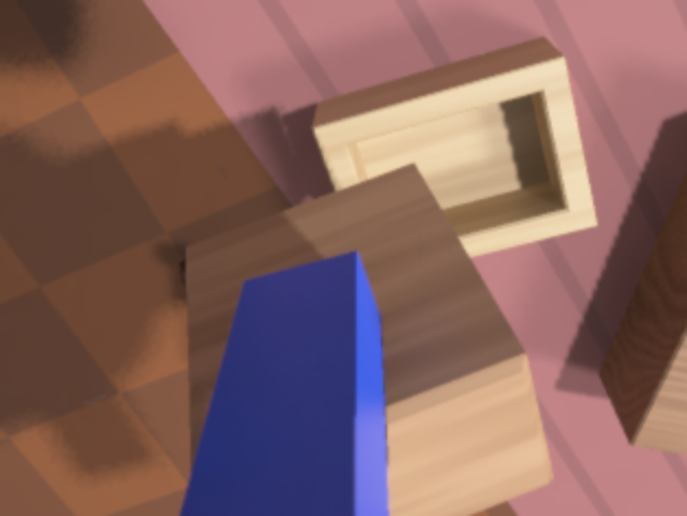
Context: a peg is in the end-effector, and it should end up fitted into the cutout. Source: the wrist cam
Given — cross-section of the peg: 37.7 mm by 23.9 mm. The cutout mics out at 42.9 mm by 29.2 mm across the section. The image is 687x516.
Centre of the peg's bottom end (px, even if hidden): (322, 256)
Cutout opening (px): (458, 178)
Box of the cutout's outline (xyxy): [347, 91, 566, 257]
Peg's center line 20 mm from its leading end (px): (347, 340)
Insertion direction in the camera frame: [0.02, -0.40, 0.92]
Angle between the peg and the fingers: 15°
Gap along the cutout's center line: 42.7 mm
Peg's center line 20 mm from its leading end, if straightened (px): (313, 329)
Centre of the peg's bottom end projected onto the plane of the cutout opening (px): (334, 157)

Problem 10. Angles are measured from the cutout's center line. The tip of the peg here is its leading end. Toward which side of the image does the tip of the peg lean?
Left

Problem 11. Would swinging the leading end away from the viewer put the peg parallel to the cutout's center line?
Yes

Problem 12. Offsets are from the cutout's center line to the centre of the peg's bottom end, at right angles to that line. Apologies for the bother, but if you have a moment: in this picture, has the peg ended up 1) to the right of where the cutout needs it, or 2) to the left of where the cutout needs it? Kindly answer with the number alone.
2

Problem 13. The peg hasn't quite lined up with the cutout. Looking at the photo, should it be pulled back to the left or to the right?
It should be pulled back to the right.

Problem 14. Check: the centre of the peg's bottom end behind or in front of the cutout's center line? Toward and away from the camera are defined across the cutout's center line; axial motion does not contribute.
In front

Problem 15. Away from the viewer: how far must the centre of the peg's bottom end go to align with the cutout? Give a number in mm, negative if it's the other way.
7.6
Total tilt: 15°
